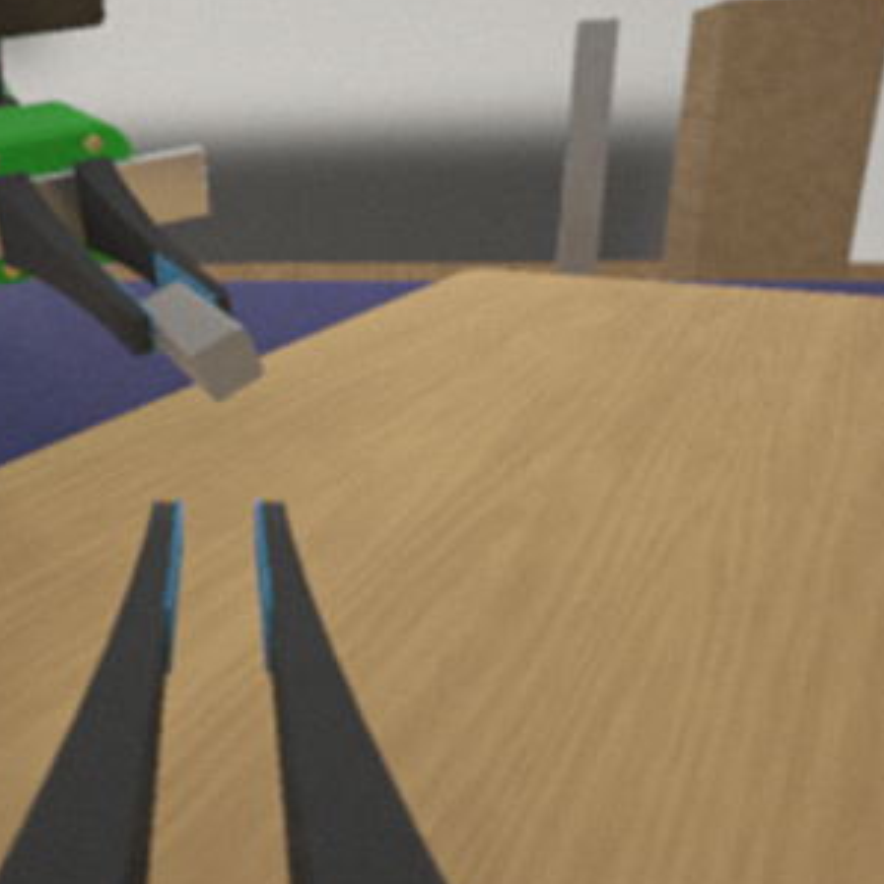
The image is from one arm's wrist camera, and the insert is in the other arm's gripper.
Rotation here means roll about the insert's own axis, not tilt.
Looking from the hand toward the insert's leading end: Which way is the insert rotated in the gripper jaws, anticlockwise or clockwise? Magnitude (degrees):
clockwise, 18 degrees
